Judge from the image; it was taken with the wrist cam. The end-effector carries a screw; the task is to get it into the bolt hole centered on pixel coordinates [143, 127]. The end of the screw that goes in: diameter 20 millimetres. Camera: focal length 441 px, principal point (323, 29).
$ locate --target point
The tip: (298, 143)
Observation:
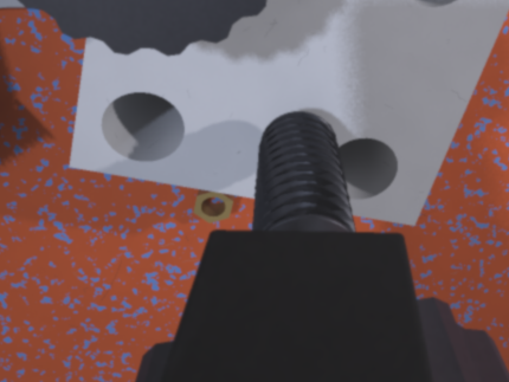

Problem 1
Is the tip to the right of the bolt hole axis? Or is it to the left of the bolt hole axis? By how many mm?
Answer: 39.7 mm right
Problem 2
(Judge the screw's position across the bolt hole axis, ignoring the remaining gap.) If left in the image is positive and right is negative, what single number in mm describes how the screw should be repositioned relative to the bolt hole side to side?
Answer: +39.7 mm
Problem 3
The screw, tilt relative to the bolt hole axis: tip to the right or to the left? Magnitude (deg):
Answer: 1° right
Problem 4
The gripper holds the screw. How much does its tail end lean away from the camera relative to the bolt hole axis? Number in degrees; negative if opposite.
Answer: -2
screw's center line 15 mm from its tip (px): (300, 180)
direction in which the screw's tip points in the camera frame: [-0.09, -0.30, 0.95]
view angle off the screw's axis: 32°
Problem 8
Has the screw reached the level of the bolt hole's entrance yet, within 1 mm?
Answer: no
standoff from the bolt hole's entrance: 9.3 mm
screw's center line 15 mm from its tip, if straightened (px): (300, 182)
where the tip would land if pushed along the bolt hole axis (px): (296, 124)
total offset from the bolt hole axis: 40.8 mm
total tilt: 2°
